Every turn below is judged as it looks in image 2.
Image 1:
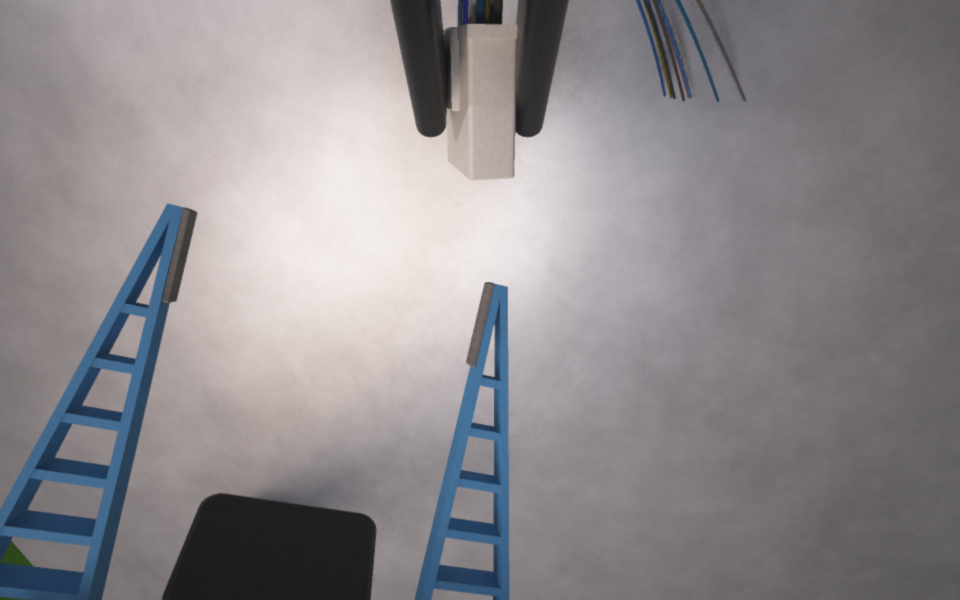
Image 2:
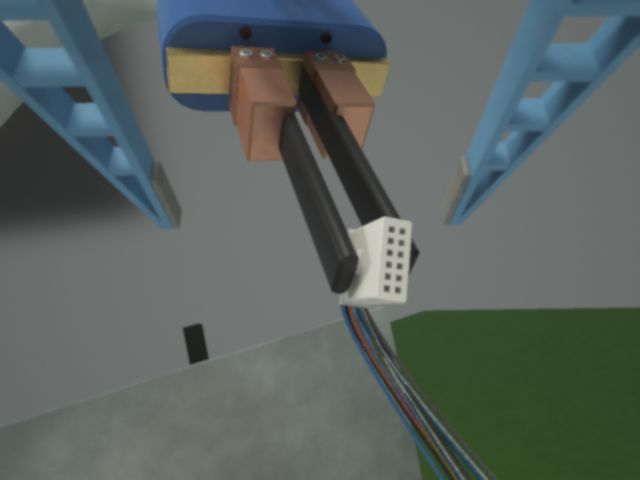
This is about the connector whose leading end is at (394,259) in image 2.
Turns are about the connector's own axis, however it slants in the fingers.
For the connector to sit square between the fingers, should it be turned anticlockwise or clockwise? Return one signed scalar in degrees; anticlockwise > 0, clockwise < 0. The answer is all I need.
13.8
